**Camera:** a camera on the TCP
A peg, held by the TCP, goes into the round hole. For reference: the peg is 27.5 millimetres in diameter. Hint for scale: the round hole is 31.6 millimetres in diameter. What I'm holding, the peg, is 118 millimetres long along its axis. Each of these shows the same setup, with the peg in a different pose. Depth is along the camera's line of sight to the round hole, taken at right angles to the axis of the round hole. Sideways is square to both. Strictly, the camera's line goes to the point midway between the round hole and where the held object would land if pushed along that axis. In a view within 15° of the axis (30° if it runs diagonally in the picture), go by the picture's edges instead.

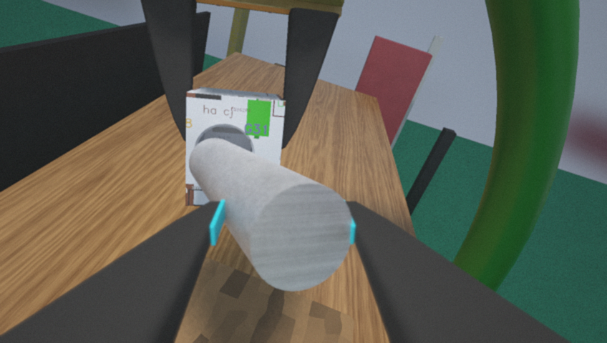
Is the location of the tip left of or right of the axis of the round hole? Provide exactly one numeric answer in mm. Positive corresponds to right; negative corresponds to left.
-3.4

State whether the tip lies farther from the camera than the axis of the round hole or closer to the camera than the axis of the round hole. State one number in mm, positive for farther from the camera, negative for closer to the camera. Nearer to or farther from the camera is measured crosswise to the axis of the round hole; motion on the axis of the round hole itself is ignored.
4.6

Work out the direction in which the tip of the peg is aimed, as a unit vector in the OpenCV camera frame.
[-0.42, -0.18, 0.89]

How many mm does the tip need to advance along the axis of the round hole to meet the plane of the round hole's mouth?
Hard to tell from nearly end-on: roughly 4 to 25 mm. A side view would help.

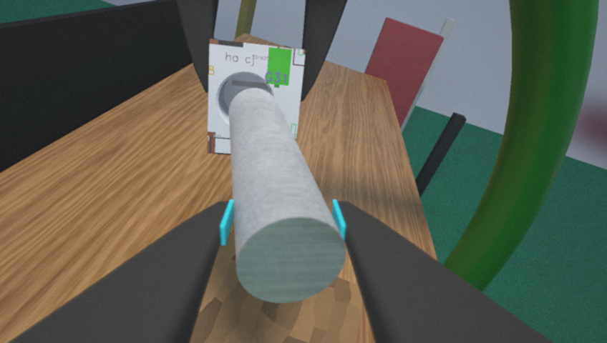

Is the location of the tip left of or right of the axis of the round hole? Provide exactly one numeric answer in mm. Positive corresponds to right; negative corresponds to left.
5.2

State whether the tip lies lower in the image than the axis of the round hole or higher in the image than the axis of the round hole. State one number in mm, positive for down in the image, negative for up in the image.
3.9

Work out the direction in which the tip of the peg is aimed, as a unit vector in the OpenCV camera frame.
[-0.20, -0.46, 0.86]

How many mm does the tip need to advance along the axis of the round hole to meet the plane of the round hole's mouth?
Hard to tell from nearly end-on: roughly 14 to 36 mm. A side view would help.

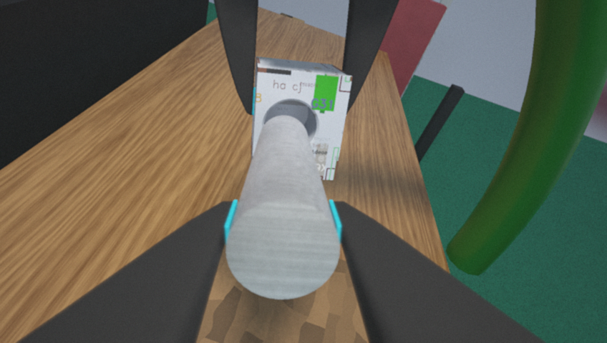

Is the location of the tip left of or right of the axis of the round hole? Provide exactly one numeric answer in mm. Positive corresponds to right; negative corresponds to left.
-6.1

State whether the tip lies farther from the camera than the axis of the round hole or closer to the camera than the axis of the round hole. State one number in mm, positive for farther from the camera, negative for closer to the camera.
2.1

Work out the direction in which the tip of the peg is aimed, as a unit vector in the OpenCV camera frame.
[-0.05, -0.32, 0.95]

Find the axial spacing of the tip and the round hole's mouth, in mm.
10.6
